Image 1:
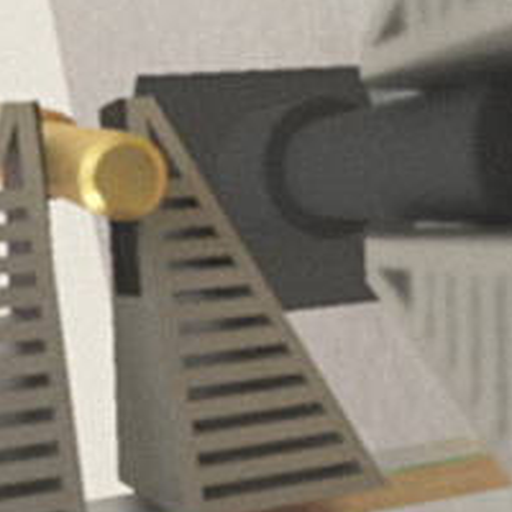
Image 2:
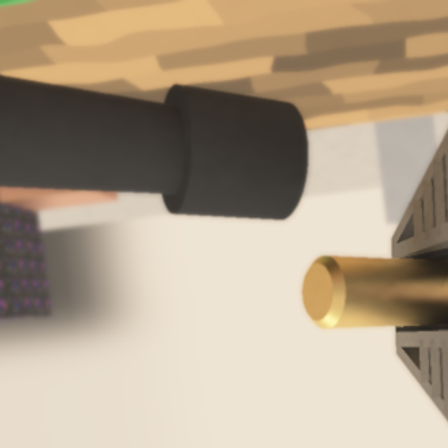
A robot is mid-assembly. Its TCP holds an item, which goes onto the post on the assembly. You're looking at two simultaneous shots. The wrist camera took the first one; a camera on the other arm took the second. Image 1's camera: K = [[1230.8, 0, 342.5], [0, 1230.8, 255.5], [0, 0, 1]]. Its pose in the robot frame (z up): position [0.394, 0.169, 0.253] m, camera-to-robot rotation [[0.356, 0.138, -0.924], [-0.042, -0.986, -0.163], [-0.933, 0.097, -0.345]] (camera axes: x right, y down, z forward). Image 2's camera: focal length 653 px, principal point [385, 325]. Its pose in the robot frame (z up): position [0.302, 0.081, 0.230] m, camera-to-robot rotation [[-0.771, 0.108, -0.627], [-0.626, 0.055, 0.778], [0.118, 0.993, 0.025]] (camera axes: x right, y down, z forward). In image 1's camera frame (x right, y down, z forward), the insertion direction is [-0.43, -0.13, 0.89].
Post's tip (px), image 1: [126, 177]
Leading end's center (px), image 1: [278, 173]
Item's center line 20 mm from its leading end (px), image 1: [351, 166]
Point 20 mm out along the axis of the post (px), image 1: [180, 192]
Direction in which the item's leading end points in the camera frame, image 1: [-0.42, -0.02, 0.91]
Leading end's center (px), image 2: [284, 162]
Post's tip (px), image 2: [316, 292]
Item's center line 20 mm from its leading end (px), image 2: [123, 145]
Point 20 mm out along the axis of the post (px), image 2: [171, 291]
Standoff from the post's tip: 4.3 mm
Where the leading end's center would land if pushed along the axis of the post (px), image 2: [312, 166]
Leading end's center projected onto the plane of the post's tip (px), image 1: [264, 171]
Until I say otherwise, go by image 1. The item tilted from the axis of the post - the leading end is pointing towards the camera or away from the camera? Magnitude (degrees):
2 degrees away
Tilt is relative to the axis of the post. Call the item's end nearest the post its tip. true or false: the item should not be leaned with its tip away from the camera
true
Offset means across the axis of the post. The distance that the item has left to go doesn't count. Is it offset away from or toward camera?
Away
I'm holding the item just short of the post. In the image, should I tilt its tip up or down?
Up
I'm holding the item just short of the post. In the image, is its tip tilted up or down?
Down
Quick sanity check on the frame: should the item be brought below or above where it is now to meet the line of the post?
Below
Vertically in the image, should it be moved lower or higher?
Lower
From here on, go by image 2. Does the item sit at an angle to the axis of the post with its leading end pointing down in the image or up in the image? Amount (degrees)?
1 degree up
